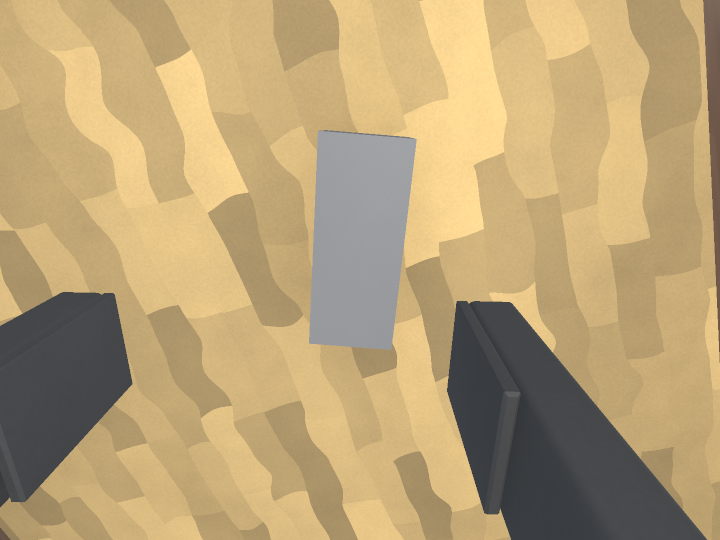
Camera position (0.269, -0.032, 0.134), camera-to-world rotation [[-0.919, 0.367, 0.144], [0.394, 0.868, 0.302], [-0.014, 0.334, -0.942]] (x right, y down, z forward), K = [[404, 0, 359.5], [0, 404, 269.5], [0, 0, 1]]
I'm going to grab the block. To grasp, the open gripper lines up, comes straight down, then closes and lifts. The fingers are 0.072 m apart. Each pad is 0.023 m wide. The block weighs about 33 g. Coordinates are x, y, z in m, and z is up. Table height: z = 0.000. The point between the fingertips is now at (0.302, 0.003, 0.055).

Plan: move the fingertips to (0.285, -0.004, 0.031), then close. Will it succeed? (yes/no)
no

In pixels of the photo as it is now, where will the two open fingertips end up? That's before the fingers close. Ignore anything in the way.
(216, 251) and (486, 257)

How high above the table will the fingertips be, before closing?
0.031 m
